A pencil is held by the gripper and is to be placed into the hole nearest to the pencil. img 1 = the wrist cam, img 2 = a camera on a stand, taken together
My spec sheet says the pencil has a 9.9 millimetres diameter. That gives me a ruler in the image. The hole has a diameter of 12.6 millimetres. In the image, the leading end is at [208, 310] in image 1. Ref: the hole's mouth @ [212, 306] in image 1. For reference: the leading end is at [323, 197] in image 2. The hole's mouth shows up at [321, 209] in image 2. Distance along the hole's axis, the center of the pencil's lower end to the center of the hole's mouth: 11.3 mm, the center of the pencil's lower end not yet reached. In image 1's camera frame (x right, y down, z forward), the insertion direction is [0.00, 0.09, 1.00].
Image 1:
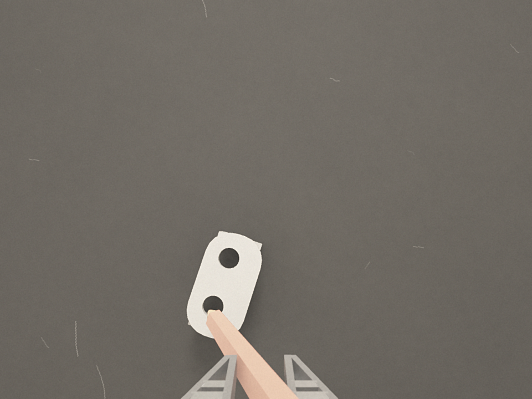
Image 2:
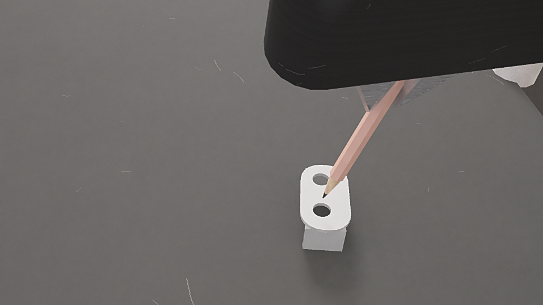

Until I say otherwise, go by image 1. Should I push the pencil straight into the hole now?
No. Tilt the pencil's tail end 21.0° left, pivoting on its leading end. Then push it straight in.

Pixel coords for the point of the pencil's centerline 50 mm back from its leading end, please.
[231, 341]

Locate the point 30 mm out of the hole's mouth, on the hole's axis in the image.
[201, 322]

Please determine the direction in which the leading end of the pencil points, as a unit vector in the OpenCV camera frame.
[-0.36, 0.10, 0.93]

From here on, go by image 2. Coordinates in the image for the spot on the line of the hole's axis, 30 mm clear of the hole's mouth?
[326, 179]

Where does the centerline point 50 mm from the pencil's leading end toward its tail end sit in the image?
[358, 140]

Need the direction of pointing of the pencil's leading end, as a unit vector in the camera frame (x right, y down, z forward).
[-0.37, 0.75, 0.55]

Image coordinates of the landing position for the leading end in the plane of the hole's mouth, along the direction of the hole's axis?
[321, 209]

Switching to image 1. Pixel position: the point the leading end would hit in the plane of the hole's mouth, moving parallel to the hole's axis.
[212, 305]

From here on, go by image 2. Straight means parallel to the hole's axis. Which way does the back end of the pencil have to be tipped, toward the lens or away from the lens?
Toward the lens

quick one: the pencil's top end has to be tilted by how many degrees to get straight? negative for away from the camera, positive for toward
+10.3°
